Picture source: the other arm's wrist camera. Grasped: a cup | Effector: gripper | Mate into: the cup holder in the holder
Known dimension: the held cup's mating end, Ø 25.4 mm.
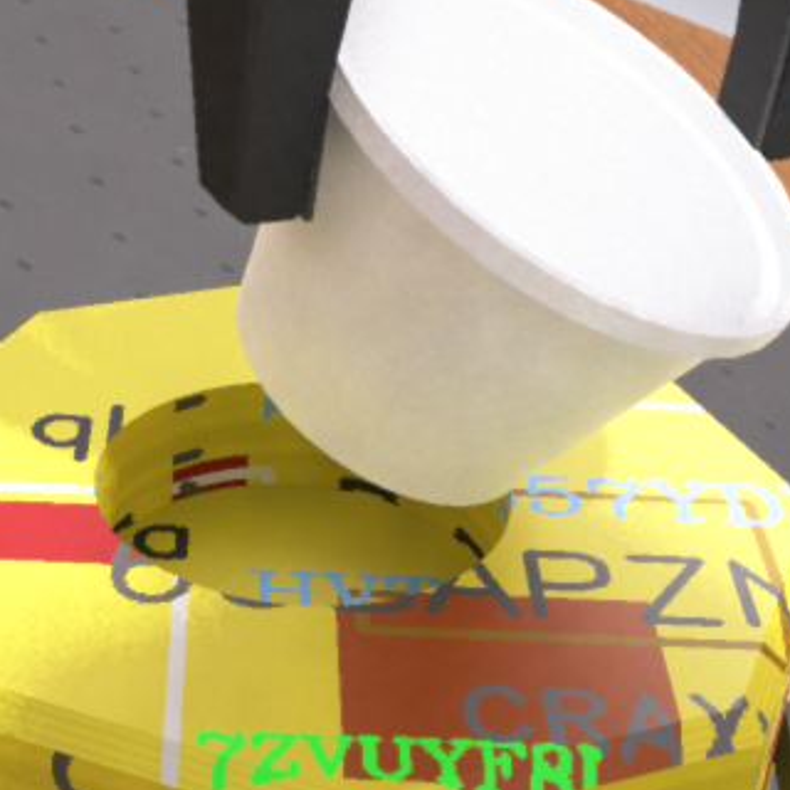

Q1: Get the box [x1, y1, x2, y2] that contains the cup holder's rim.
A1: [93, 381, 510, 605]

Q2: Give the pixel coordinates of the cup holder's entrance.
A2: x=303, y=484

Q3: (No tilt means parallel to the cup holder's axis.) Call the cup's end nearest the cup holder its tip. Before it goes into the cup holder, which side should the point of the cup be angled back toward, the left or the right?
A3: It should be angled back toward the right.

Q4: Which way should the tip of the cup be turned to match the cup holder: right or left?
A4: Right

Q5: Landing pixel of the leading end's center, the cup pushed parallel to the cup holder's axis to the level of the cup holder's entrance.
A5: x=376, y=472

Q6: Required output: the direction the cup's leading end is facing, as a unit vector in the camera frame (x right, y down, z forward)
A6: [-0.49, 0.63, 0.60]

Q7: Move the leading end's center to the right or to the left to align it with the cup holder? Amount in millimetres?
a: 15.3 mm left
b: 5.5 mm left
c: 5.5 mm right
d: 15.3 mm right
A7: b

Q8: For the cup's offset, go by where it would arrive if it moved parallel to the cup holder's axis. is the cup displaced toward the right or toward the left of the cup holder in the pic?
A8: toward the right

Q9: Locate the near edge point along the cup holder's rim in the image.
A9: x=289, y=604

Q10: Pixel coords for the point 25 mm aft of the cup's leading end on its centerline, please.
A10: x=573, y=125

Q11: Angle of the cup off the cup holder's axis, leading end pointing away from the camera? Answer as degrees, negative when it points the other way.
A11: 9.1

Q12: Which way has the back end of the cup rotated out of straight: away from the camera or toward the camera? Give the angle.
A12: Toward the camera, 9.1°

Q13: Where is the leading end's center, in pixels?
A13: x=386, y=374

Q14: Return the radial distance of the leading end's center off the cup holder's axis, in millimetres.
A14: 6.1 mm
